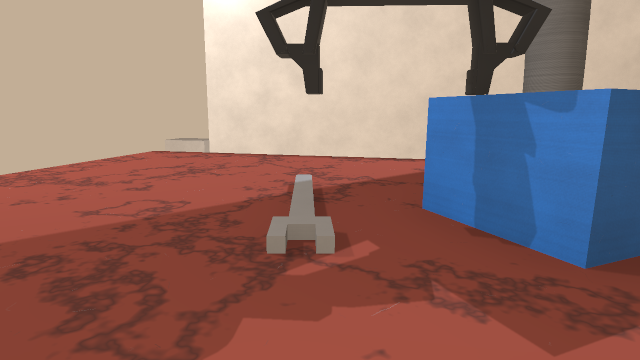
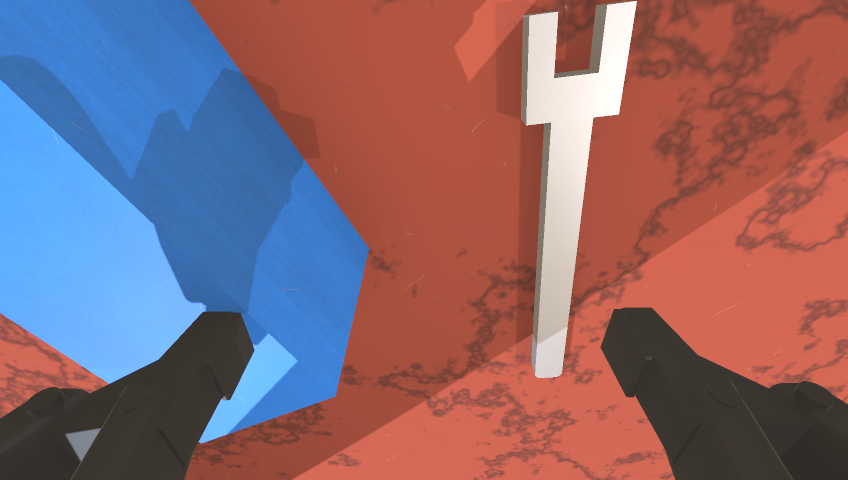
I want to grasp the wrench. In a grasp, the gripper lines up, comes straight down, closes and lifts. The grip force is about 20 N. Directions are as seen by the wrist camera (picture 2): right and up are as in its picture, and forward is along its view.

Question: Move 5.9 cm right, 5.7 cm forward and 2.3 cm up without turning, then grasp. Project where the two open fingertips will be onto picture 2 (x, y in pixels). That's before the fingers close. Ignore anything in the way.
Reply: (469, 237) and (684, 234)

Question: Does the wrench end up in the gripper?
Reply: No.
